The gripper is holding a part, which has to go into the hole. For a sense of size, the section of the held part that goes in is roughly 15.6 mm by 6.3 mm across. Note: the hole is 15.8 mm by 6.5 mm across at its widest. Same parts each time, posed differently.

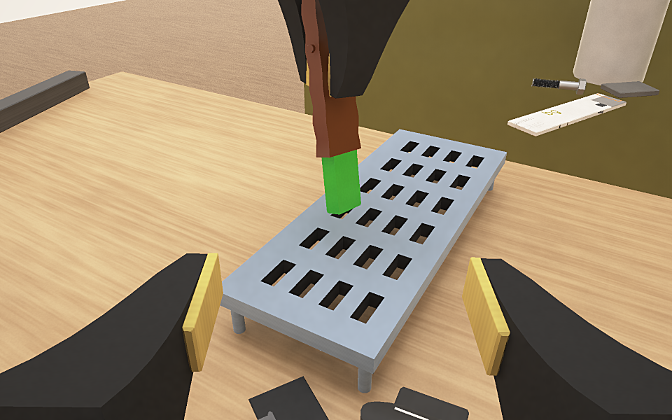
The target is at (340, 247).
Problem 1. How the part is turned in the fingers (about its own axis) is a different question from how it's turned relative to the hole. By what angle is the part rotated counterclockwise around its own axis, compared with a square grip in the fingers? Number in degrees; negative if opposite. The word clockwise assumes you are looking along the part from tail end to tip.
+22

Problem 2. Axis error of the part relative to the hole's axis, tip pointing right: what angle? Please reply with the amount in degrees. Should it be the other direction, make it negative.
+6

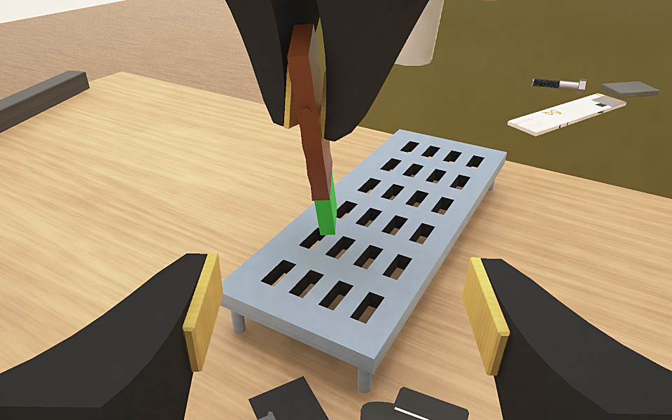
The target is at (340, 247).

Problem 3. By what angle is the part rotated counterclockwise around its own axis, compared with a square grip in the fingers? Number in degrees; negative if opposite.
+27

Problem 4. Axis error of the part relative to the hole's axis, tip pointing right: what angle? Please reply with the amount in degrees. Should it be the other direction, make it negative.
+5

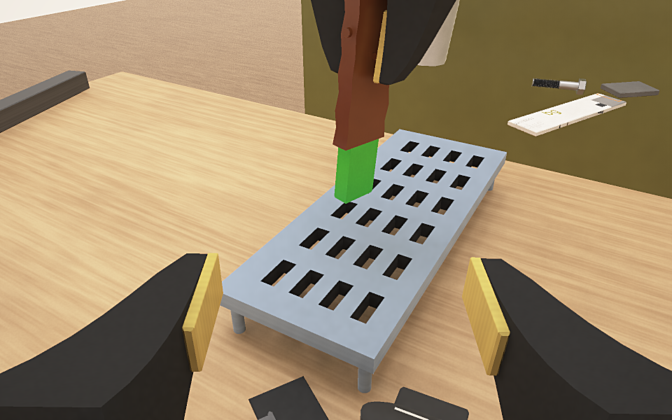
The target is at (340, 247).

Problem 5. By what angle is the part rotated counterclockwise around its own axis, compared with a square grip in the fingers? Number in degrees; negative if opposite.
-15

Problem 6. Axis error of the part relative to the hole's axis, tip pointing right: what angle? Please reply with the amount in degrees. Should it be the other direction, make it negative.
-4

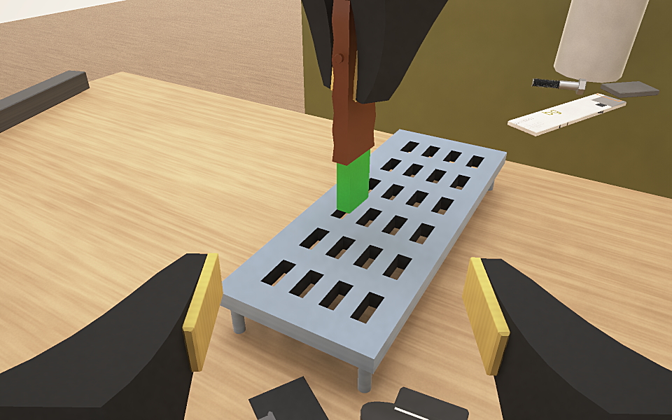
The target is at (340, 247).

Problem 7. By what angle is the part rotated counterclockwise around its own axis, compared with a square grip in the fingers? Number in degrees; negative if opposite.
+21

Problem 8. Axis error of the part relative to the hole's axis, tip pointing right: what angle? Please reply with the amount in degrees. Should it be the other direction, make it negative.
0

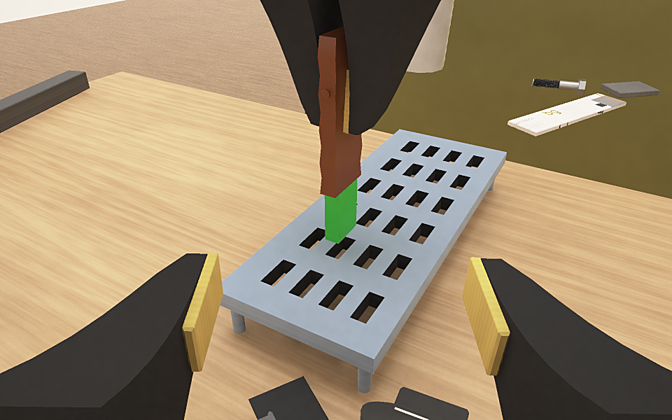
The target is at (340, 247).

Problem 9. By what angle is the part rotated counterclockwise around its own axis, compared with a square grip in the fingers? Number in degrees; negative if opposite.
0

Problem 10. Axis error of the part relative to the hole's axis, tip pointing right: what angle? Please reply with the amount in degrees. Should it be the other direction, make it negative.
0

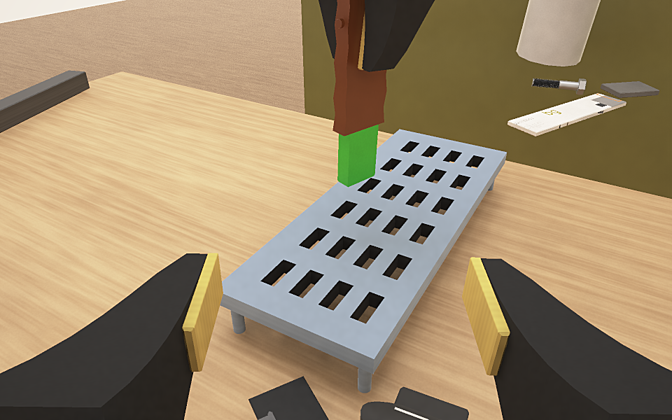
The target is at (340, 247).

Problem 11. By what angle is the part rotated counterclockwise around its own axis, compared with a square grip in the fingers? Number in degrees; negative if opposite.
0

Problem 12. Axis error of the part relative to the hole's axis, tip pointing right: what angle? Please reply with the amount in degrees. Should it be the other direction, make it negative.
-1

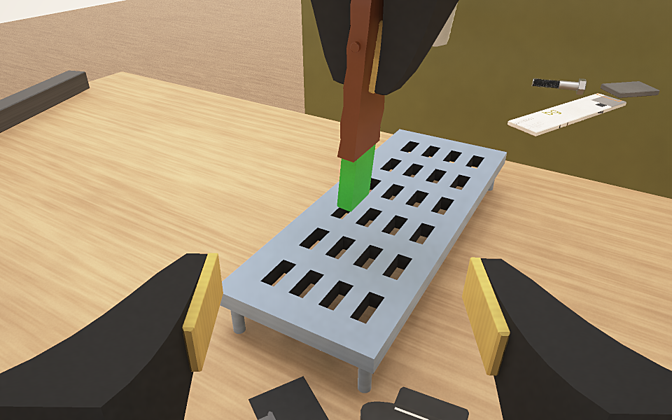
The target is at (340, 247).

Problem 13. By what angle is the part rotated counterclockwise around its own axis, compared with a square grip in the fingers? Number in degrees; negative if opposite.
0

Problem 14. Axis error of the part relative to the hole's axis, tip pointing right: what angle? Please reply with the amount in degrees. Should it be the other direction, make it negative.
-4

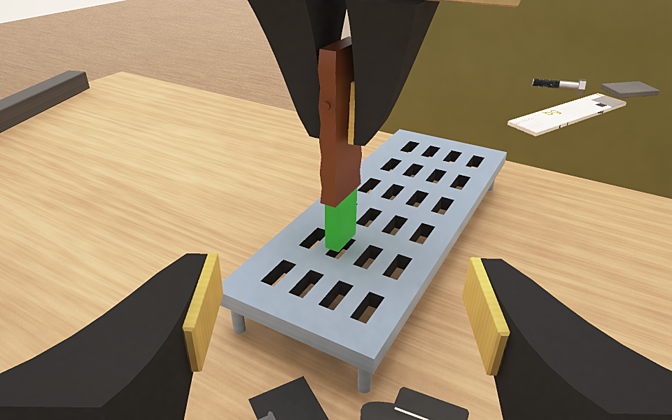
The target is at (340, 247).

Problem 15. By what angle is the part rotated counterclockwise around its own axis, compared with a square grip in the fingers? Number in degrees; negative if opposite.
-9

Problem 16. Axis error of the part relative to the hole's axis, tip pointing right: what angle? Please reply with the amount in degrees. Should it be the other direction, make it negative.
0
